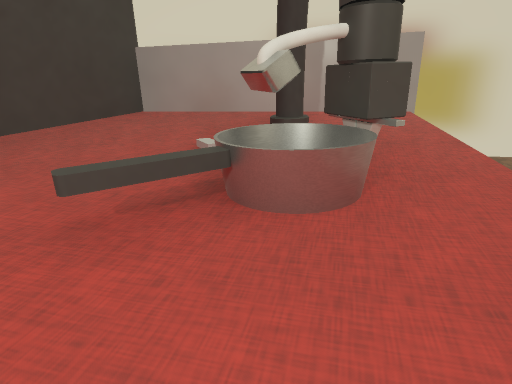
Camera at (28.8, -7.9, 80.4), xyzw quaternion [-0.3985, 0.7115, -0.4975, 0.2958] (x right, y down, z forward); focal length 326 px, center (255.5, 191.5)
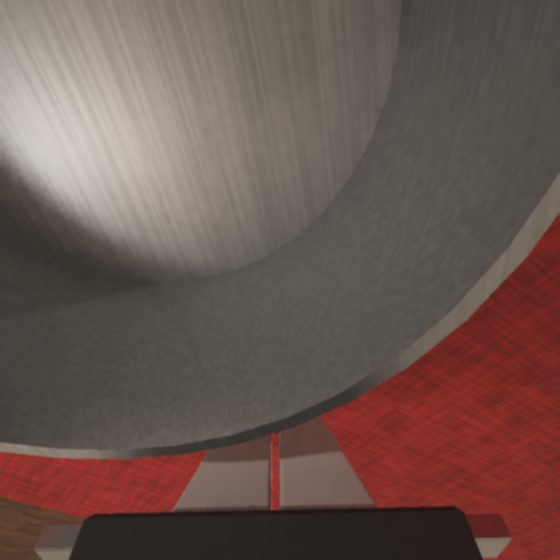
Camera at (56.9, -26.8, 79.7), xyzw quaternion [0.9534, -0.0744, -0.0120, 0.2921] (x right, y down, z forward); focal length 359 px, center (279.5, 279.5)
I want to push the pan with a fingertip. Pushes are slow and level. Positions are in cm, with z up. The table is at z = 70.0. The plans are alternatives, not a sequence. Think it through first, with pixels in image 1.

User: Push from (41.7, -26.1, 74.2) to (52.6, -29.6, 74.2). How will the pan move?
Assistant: Center of mass: (286, 170)
Path: (398, 176) to (325, 144)
Looking along the push, its line passes 4.1 cm right of the center of mass.
Pushing on the right turns it counterclockwise.
Answer: It slides, and turns counterclockwise by about 35° (seen from above).

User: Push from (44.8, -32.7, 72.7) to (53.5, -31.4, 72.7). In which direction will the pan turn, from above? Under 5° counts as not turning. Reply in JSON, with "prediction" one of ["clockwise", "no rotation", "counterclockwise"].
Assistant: Center of mass: (286, 170)
Path: (415, 171) to (331, 154)
Looking along the push, its line passes 5.8 cm right of the center of mass.
Pushing on the right turns it counterclockwise.
Answer: {"prediction": "counterclockwise"}

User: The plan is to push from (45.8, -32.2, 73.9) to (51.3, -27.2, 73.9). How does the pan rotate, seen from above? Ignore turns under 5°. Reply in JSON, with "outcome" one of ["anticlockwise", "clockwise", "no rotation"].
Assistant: Center of mass: (286, 170)
Path: (403, 155) to (314, 152)
Looking along the push, its line passes 0.3 cm left of the center of mass.
That leaves almost no lever to turn it.
Answer: {"outcome": "no rotation"}
